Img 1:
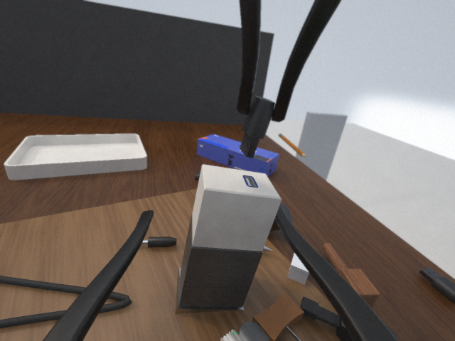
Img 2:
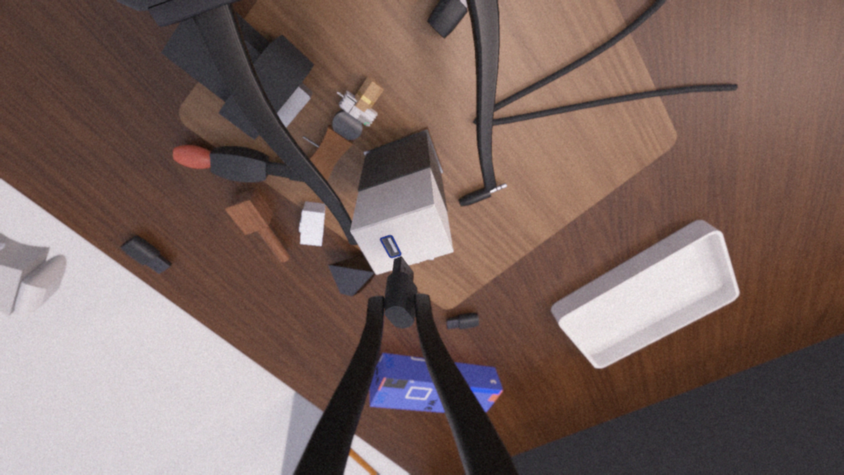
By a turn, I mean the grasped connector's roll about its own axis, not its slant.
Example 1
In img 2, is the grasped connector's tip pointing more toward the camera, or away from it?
away

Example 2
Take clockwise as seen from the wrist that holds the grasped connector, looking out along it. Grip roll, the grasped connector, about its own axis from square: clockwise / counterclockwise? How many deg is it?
counterclockwise, 28.2°
